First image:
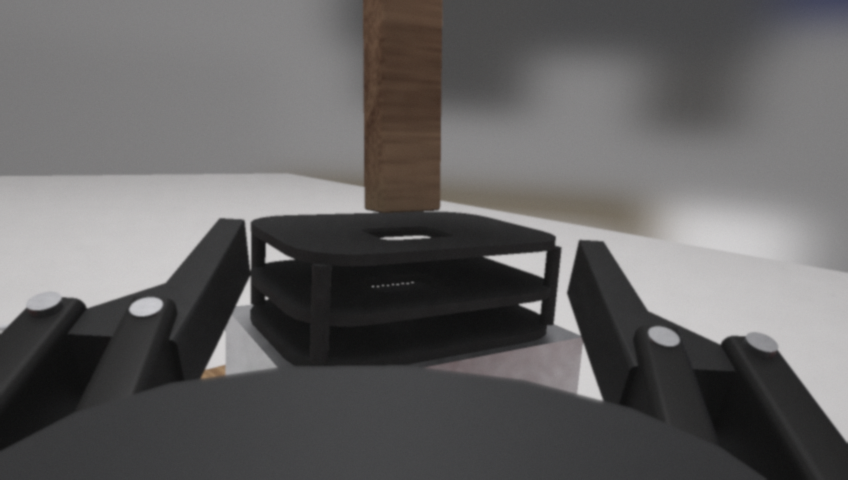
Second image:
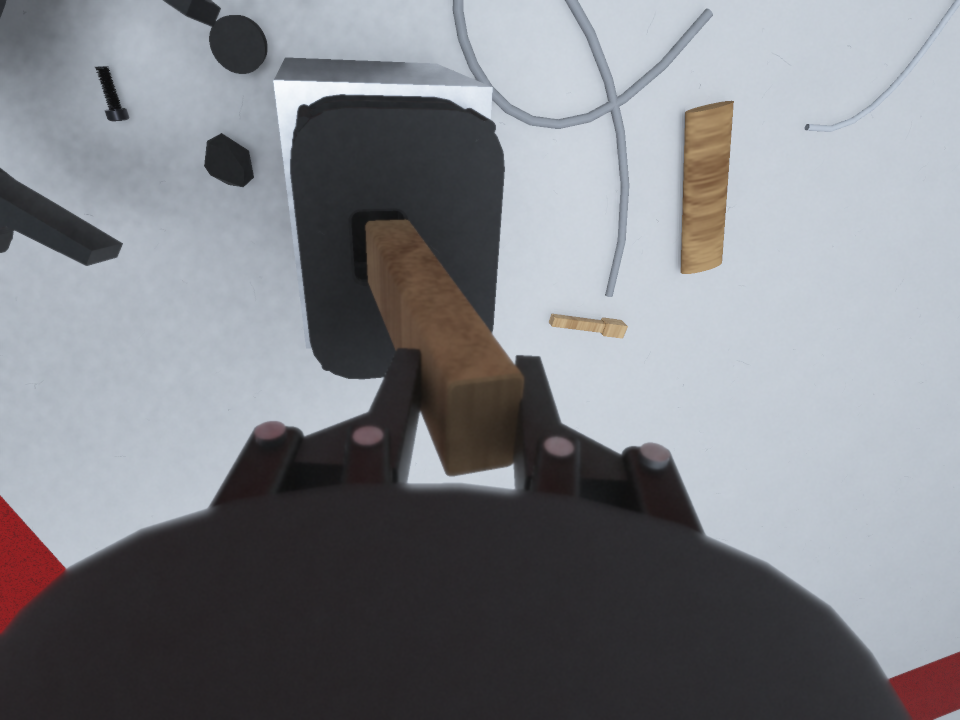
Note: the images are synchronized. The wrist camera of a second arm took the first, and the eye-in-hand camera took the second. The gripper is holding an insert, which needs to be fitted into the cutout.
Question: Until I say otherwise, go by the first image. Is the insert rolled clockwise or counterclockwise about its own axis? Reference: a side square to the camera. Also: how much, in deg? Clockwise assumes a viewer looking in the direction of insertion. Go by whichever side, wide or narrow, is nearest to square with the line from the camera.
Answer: counterclockwise, 29.3 degrees
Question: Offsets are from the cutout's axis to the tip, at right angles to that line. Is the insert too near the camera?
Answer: No
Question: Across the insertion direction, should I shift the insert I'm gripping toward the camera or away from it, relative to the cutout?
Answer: I should shift it toward the camera.
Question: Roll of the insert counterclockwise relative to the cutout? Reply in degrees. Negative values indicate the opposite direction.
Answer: -0.6
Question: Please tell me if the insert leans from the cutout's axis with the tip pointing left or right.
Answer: right
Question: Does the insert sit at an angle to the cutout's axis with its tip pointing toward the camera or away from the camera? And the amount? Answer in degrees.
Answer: toward, 2.6 degrees
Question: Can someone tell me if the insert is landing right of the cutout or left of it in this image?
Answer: It's landing left of it.
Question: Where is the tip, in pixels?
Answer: (402, 210)
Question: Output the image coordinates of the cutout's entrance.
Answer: (407, 232)
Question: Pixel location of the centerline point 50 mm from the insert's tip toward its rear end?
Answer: (402, 51)
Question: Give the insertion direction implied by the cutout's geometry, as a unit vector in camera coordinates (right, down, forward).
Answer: [-0.06, 0.98, 0.18]
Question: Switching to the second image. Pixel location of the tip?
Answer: (388, 252)
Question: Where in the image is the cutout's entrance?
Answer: (379, 248)
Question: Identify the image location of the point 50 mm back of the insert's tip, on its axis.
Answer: (424, 317)
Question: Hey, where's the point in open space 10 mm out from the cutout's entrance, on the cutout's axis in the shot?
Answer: (382, 259)
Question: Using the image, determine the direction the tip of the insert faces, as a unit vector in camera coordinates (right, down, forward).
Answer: [-0.31, -0.48, 0.82]
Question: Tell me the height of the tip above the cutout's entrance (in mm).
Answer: 7.1 mm
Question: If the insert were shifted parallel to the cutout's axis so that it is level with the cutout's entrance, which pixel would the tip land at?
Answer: (386, 245)
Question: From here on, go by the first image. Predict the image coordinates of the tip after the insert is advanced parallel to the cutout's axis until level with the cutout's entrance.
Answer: (401, 231)
